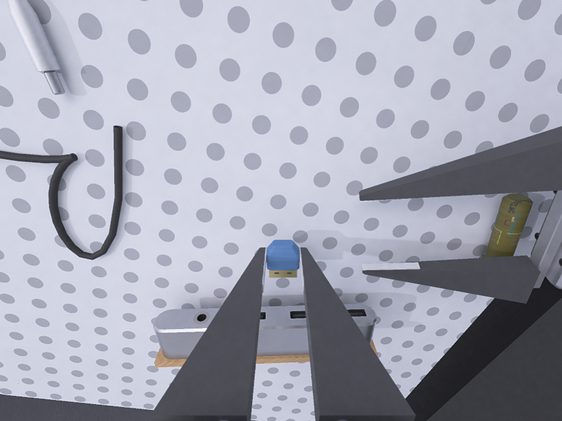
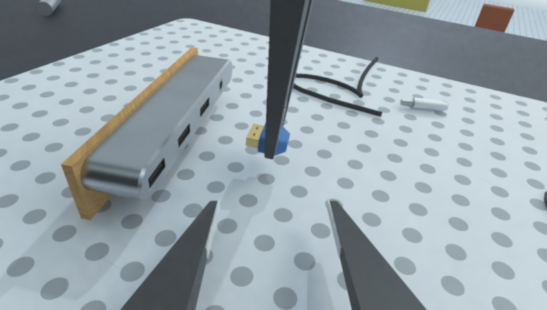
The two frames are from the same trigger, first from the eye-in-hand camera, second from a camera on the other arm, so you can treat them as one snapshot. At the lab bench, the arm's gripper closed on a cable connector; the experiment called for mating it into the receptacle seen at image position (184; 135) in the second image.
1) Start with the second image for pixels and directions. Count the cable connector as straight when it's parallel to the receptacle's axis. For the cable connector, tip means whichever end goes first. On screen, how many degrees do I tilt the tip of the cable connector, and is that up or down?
3°, down
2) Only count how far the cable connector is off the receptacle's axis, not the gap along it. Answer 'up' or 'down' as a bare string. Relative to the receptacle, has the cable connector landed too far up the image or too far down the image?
up
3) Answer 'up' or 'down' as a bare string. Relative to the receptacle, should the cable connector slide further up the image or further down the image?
down
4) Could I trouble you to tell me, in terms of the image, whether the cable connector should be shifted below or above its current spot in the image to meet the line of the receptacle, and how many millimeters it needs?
Below, 7.2 mm
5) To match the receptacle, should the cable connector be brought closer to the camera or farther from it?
Closer
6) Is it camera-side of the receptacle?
No.
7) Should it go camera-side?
Yes.
